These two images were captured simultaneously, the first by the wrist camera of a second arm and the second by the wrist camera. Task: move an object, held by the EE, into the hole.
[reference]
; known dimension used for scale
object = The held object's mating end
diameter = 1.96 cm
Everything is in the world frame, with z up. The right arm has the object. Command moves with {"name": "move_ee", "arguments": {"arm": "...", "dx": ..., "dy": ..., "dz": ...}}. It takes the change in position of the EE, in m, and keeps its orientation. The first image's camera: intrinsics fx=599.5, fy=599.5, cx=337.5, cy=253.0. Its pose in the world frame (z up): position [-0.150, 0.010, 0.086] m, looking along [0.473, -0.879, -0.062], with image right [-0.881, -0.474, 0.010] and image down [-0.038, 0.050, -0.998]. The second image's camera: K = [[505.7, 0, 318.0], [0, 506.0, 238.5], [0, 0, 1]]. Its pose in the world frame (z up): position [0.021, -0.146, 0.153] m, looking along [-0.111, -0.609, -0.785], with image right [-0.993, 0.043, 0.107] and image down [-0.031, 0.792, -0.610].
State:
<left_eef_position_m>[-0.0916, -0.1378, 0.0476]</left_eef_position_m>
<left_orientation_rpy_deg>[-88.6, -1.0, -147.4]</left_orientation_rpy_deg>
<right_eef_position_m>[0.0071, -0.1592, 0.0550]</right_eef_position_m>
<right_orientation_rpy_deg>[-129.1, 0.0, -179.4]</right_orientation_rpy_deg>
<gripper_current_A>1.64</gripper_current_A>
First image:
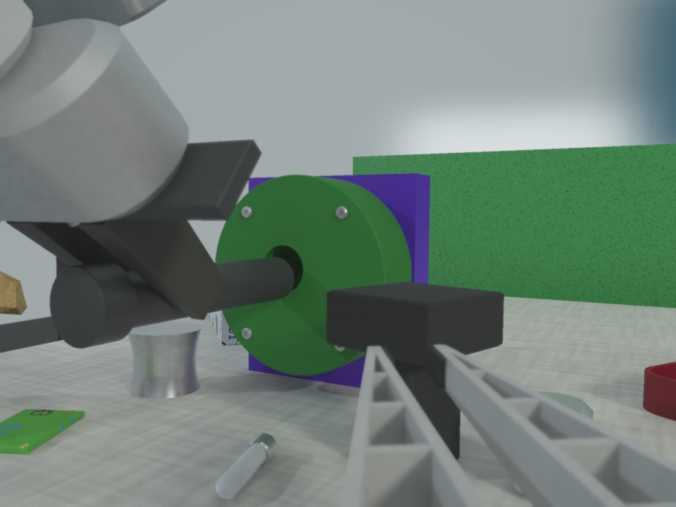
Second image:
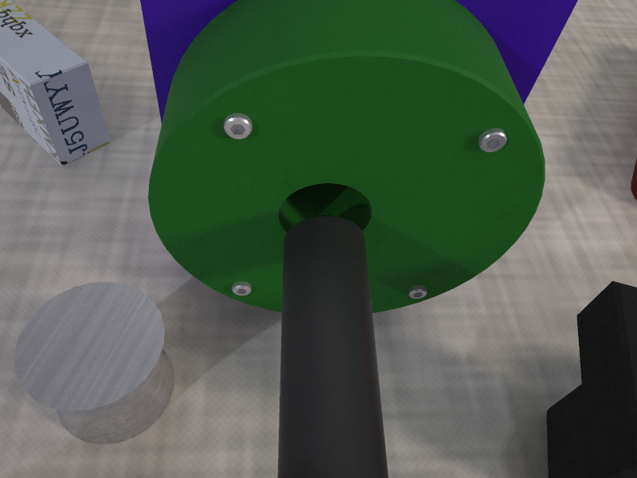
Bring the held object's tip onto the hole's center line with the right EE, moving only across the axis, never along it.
{"name": "move_ee", "arguments": {"arm": "right", "dx": 0.0000, "dy": 0.0000, "dz": 0.0039}}
